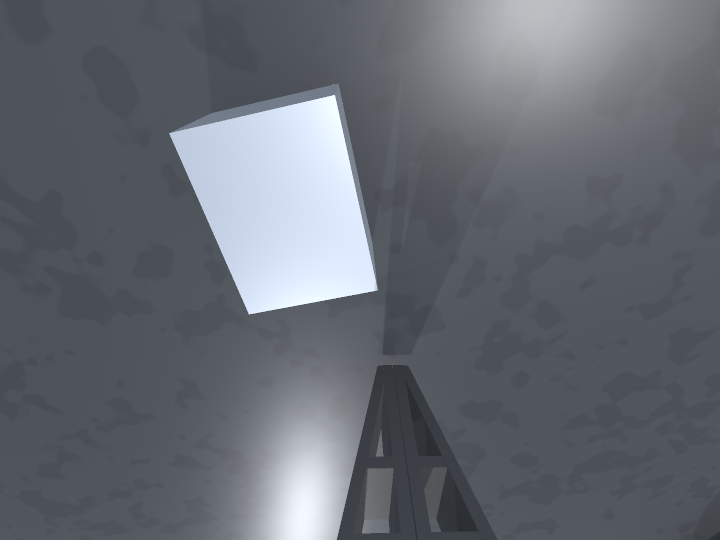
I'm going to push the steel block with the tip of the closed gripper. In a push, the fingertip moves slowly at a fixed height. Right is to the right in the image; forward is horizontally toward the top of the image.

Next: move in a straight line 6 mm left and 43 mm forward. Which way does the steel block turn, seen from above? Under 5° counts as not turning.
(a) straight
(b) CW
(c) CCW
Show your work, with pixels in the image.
The push goes from (390, 390) to (370, 226).
In the image, it goes mostly up.
The center of mass is at (293, 200). Projected to the push's height, it's at (294, 195).
The push's line passes right of the center of mass.
Pushing up, right of the center of mass, turns it counterclockwise.
Answer: c
